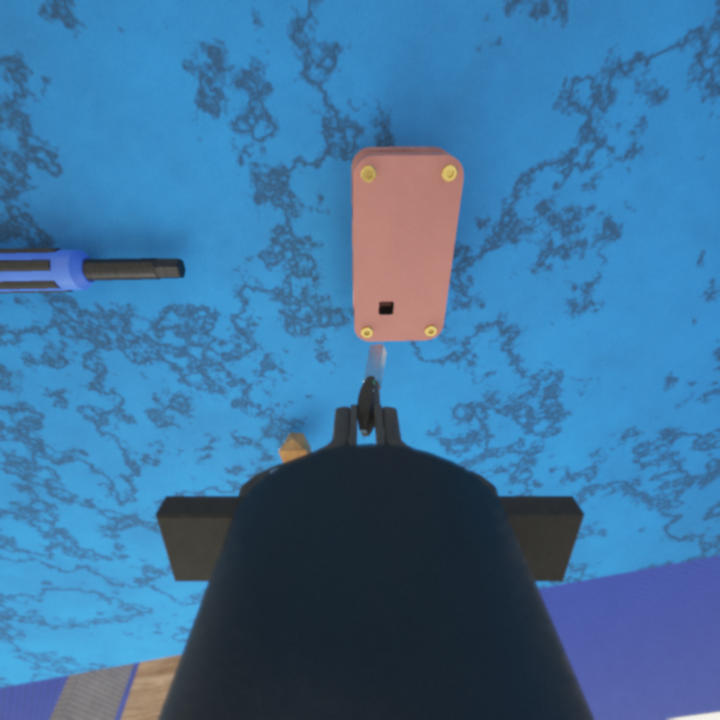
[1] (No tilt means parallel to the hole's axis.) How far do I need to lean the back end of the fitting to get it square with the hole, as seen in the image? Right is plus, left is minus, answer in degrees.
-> 14°
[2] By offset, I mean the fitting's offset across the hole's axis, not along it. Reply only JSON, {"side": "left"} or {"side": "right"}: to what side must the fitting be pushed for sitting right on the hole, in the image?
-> {"side": "right"}
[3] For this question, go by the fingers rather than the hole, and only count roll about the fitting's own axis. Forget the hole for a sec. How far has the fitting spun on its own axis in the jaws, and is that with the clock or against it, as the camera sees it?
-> 18 degrees against the clock
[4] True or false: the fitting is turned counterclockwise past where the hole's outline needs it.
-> True
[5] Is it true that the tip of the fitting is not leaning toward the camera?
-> No
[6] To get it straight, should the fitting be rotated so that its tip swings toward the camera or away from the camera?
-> Away from the camera
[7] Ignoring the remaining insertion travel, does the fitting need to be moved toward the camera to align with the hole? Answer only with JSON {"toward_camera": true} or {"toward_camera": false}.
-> {"toward_camera": true}
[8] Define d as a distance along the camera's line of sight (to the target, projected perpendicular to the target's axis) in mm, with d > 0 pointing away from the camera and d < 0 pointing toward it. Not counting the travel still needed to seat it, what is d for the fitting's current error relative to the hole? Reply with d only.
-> 1.6
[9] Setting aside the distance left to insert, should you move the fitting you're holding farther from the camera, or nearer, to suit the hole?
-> Nearer
